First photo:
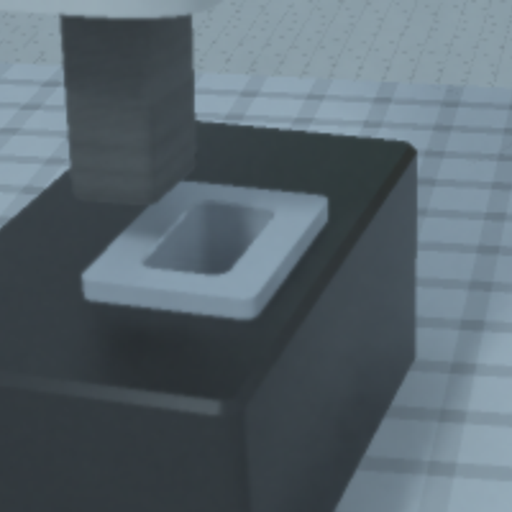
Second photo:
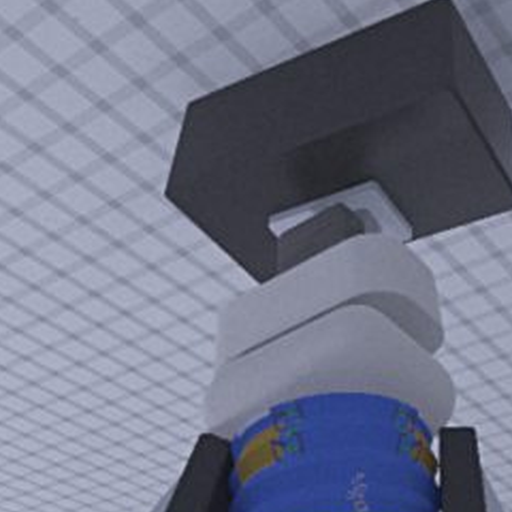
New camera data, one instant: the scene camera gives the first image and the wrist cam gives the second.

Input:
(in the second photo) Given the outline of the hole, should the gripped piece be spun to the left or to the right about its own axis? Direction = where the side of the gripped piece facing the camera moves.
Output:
right

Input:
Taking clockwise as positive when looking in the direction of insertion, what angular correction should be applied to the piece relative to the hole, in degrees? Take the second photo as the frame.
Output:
6°

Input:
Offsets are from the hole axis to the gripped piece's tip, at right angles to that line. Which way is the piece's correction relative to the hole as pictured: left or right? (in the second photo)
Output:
Right

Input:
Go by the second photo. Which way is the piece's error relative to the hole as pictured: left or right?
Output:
Left

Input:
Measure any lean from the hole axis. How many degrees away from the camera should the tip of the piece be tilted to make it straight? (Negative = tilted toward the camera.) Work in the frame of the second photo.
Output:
-4°

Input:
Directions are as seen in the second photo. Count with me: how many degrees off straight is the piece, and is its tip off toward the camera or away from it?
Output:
4 degrees, away from the camera.

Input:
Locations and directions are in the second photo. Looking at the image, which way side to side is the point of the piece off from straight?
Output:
Left

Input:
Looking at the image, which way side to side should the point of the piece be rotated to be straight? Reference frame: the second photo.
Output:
Right

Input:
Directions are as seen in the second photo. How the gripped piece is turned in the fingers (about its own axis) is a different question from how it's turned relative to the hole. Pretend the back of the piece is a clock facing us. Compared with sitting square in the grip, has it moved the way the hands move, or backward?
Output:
It has moved backward, 31°.

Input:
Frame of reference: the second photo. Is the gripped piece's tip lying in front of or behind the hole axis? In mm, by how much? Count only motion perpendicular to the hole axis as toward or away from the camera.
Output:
in front, 8.8 mm

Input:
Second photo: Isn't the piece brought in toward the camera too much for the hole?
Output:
Yes
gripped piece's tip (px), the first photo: [137, 182]
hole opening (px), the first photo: [210, 235]
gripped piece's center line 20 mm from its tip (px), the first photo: [129, 34]
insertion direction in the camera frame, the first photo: [-0.01, 0.80, 0.61]
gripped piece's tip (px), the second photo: [320, 228]
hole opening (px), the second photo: [340, 231]
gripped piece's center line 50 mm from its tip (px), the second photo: [329, 376]
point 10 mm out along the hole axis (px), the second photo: [338, 257]
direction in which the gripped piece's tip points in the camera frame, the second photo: [-0.10, -0.72, 0.68]
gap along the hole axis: 6.8 mm
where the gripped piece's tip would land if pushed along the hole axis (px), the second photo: [322, 210]
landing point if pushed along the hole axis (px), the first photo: [141, 227]
